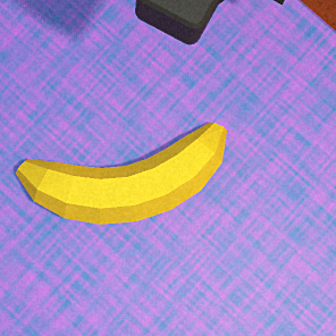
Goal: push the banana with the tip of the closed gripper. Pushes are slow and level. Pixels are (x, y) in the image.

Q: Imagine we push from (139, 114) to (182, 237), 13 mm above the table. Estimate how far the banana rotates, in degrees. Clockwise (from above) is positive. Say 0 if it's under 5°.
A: 56
